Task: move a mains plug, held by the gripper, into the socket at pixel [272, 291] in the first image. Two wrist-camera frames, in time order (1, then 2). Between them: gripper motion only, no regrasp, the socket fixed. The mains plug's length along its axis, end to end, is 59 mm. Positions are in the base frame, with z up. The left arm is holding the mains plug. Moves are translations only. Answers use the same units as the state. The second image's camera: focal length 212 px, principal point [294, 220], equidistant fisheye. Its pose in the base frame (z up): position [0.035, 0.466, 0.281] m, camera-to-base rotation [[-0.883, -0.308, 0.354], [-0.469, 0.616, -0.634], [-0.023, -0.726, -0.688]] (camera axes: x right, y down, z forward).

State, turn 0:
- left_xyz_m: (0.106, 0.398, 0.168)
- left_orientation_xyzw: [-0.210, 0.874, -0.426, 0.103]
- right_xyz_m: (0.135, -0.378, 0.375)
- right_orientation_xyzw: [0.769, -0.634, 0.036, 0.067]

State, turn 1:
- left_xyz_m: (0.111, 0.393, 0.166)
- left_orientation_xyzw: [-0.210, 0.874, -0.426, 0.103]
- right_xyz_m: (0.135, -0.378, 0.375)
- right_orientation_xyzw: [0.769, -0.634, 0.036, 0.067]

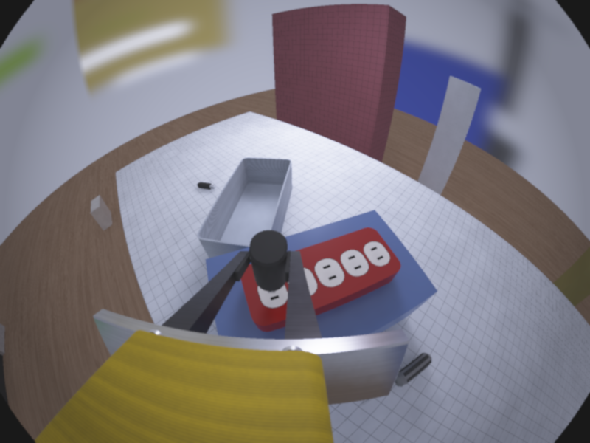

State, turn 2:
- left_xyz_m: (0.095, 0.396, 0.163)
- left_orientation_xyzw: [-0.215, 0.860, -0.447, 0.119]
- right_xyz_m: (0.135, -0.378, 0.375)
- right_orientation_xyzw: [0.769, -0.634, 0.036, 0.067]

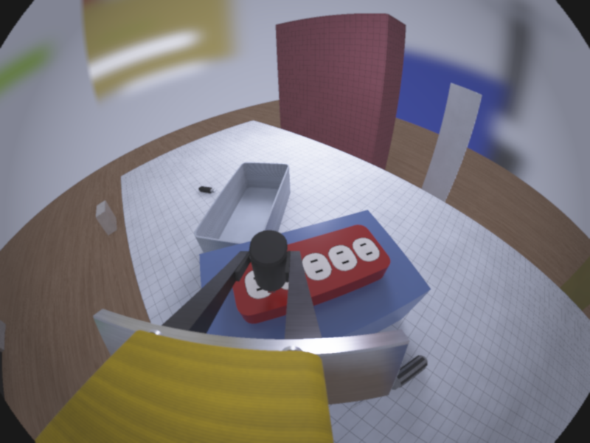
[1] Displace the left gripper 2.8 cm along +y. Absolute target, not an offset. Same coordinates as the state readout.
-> (0.095, 0.424, 0.163)
